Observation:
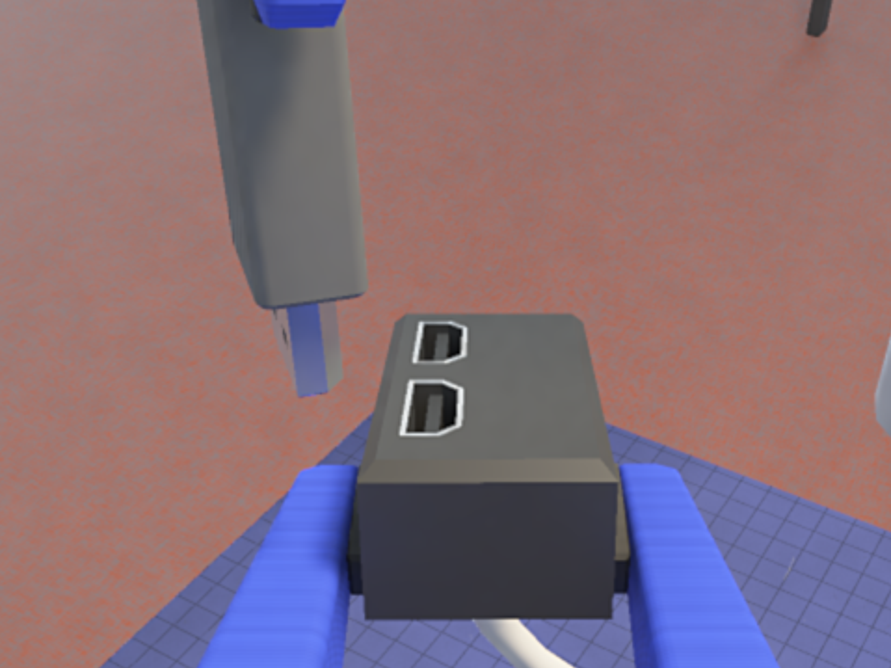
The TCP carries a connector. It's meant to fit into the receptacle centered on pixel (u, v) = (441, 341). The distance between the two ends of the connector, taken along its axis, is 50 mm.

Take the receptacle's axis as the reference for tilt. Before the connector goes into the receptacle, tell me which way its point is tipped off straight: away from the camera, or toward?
Away

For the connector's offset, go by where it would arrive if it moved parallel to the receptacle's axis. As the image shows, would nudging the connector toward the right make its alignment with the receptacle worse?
No

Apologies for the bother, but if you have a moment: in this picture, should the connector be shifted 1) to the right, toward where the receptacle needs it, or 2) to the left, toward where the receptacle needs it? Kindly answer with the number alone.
1

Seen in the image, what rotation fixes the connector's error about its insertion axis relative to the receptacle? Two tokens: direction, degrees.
clockwise 17

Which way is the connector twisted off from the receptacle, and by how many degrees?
Counterclockwise, 17°

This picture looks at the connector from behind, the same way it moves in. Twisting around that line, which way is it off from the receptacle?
Counterclockwise.

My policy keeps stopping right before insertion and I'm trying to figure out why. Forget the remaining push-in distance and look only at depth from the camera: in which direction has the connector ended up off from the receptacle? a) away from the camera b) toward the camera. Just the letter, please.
b

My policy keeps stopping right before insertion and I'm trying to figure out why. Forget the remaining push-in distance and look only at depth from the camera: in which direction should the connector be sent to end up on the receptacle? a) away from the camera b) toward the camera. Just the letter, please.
a

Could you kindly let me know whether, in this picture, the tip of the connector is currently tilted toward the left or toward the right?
The tip is tilted toward the right.
